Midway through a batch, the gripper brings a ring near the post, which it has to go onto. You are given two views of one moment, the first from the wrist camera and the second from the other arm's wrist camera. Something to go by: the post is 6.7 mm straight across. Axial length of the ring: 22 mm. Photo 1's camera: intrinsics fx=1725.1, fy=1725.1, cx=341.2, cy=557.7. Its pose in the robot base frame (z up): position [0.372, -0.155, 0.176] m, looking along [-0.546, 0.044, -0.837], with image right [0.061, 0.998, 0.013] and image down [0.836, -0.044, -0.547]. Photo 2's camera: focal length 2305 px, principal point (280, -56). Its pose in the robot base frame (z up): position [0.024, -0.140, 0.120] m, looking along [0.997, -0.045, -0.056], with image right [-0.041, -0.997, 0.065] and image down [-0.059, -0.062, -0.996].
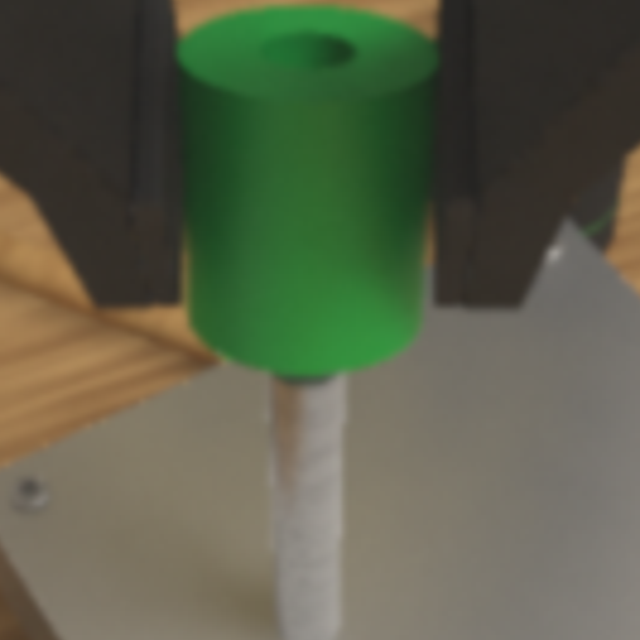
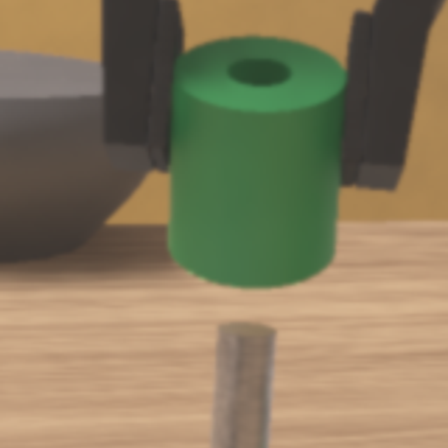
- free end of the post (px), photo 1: (305, 357)
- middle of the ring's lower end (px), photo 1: (304, 316)
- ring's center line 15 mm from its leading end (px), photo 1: (307, 138)
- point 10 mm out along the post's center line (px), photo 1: (304, 277)
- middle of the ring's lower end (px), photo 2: (252, 247)
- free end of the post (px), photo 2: (247, 329)
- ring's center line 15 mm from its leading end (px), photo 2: (257, 128)
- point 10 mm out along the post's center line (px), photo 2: (252, 240)
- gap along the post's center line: 9 mm
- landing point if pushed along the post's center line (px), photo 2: (247, 323)
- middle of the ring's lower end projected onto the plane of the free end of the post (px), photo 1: (305, 384)
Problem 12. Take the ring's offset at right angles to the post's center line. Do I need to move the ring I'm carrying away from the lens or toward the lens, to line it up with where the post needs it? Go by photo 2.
I need to move it toward the lens.
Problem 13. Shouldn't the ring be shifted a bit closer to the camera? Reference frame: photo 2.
Yes
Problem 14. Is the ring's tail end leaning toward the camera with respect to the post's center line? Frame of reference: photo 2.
yes
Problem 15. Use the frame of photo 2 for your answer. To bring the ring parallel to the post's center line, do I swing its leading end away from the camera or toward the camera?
toward
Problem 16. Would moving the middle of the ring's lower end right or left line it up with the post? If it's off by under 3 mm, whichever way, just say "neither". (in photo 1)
neither
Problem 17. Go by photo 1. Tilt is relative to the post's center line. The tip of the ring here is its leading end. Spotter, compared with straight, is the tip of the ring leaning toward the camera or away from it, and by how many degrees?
Toward the camera, 19°
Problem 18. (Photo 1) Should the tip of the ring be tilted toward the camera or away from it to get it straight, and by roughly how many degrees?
Away from the camera, 19°
